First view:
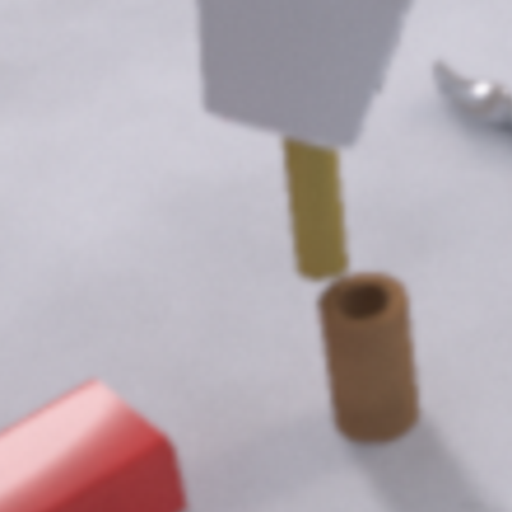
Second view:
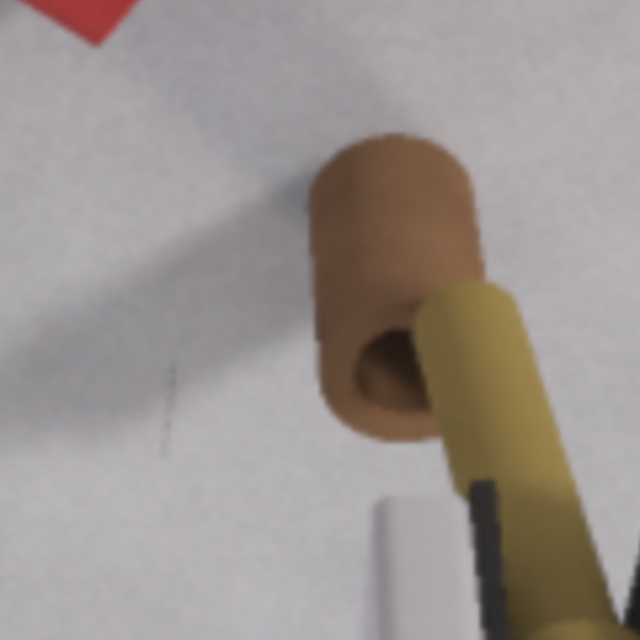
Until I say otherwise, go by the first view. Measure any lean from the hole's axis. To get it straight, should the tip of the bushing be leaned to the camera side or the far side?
Lean it 5.3° to the far side.
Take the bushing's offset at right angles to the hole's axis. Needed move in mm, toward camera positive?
4 mm
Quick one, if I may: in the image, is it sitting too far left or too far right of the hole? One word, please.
left
